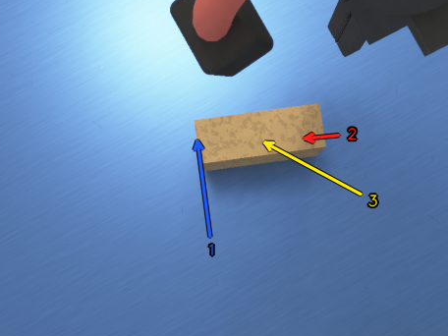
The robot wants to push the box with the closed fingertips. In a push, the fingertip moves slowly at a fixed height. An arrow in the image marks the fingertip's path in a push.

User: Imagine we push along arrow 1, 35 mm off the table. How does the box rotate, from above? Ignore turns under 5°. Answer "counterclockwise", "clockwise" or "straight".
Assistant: clockwise
